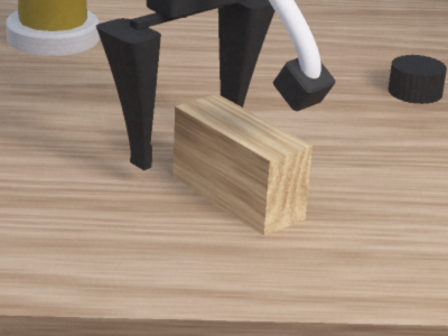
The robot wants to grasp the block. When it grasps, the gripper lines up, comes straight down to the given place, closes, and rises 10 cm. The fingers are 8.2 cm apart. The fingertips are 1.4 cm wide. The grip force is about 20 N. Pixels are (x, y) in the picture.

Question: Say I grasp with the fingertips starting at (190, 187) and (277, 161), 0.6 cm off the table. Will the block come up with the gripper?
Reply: Yes.
